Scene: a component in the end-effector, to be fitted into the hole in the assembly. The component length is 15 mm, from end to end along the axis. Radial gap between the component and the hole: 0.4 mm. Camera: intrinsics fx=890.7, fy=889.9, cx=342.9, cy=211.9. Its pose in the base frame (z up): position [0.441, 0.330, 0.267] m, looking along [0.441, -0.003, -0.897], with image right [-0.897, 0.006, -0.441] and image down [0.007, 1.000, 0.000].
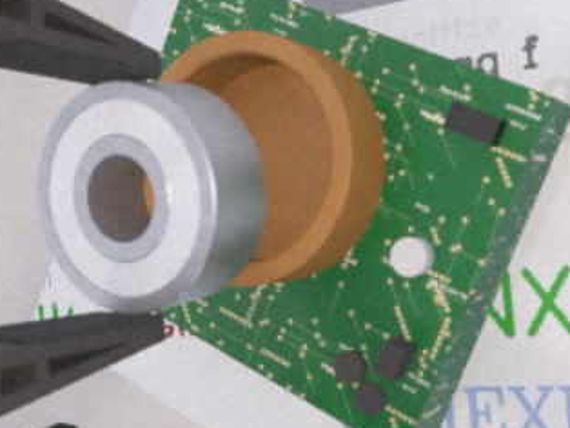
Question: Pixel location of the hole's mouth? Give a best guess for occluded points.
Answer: (235, 158)
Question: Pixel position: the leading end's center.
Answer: (175, 192)
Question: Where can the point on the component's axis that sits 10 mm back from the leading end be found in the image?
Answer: (138, 196)
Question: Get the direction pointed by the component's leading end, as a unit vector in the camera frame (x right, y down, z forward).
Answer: [0.48, -0.10, 0.87]
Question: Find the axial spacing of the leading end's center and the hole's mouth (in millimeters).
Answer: 11.7
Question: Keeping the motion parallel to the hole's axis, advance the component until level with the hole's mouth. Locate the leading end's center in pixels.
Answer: (212, 193)
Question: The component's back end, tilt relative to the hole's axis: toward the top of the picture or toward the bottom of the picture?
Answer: down
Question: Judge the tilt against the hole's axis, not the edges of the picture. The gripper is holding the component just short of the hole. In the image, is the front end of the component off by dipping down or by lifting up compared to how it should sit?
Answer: up
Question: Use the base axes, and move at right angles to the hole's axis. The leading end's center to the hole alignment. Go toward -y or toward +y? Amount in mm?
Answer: 6.6 mm -y
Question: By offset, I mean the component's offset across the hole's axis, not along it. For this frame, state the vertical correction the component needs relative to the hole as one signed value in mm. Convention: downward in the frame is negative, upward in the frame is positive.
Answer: +7.0 mm
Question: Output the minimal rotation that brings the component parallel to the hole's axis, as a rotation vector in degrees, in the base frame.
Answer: [6, -3, 0]
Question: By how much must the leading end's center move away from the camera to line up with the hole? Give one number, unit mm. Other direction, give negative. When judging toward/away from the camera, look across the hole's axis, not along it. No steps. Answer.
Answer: -4.7
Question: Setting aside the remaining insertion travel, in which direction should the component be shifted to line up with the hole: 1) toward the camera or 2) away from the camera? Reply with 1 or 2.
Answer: 1
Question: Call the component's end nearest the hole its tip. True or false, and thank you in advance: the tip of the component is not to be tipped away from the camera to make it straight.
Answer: False
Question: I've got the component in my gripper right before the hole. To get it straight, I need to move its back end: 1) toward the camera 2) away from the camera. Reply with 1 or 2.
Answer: 1
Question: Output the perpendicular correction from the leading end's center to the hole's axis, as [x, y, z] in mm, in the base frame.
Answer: [-5.2, -6.6, 0.0]
